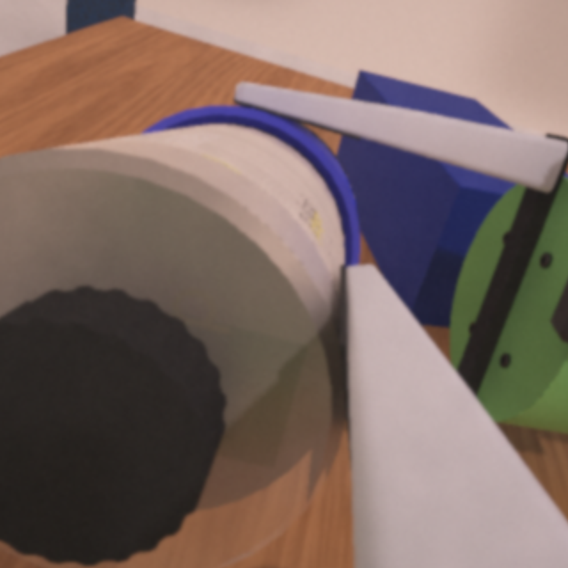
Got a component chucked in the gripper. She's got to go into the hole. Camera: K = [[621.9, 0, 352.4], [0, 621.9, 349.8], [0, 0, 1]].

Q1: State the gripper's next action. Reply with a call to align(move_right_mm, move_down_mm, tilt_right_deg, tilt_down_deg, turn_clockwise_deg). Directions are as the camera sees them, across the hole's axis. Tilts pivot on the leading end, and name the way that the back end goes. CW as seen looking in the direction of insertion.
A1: align(-0.2, 0.5, 0, 0, 0)
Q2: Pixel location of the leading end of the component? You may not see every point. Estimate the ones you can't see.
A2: [229, 245]
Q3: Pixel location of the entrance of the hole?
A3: [230, 245]
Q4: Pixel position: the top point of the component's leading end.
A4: [221, 132]
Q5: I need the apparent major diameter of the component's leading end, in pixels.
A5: 220
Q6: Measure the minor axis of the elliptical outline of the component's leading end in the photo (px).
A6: 205
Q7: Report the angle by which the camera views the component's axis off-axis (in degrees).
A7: 15
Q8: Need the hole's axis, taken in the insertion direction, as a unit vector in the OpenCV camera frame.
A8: [-0.02, -0.37, 0.93]
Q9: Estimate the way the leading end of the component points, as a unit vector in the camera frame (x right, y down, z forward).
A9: [-0.02, -0.37, 0.93]
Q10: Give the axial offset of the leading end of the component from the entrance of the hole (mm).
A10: 2
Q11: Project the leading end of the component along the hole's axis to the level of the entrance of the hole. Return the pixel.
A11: [230, 243]
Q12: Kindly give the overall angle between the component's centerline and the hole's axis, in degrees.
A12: 0
